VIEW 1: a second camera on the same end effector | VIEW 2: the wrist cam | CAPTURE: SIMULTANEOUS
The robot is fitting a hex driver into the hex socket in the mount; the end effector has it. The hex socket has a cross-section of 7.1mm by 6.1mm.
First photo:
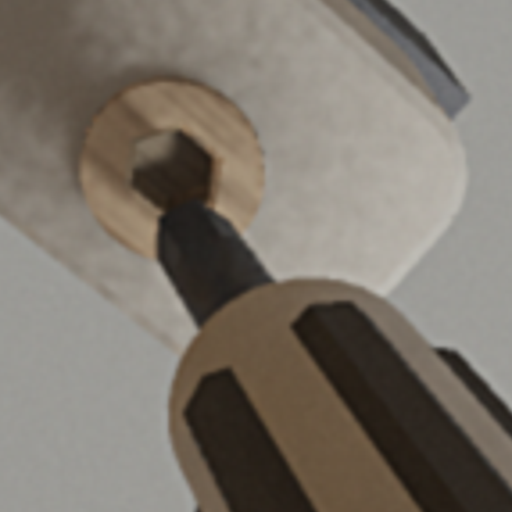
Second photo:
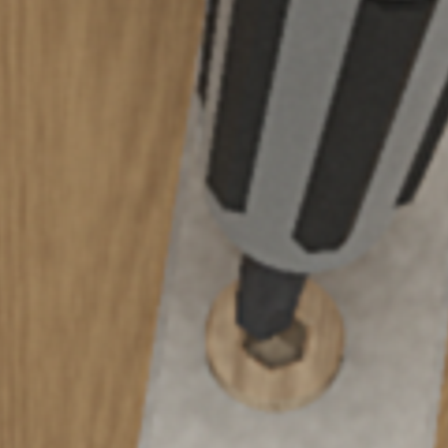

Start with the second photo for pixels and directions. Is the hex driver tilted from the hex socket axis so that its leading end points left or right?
left

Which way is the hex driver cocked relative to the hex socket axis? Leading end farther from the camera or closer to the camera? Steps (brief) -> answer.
If it were straight, the hex driver would be seen about 28° from end-on
It's seen about 18° from end-on
Its back end leans 28 - 18 = 10° closer to the camera, so its leading end points farther from the camera
Answer: farther

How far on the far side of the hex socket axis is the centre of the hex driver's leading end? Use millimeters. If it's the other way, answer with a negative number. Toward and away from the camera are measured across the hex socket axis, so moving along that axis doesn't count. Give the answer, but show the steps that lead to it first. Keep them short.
The second photo: leading end at (262, 311), hex socket at (275, 334)
The first photo: leading end at (191, 237), hex socket at (173, 174)
Let g be the gap along the axis, d the offset away from the second photo's camera, and s the offset to the right in the second photo
s ≈ -1.3 mm
In the second photo it looks 2.1 mm out along the axis: 0.45 g + 0.89 d + 0.01 s = 2.1
In the first photo it looks 4.4 mm out along the axis: 0.21 g - 0.51 d - 0.84 s = 4.4
Solving: g = 9.7 mm, d = -2.5 mm
Answer: -2.5

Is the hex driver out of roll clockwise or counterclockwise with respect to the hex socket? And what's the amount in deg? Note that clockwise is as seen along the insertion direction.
6 deg counterclockwise

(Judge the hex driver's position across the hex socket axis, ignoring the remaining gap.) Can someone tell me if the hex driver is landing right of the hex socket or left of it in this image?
It's landing left of it.

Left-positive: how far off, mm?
1.3 mm

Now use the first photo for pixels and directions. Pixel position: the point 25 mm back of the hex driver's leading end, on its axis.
(265, 348)

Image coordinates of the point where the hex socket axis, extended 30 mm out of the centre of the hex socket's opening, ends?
(168, 274)

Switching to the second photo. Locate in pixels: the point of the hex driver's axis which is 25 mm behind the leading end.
(288, 217)

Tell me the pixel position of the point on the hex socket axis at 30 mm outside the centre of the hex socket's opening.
(284, 168)

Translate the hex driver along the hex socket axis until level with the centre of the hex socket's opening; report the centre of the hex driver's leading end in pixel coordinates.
(260, 357)

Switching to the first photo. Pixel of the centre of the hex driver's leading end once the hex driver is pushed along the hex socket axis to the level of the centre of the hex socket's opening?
(191, 207)

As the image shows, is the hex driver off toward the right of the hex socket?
Yes

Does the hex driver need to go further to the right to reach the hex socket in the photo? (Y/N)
N
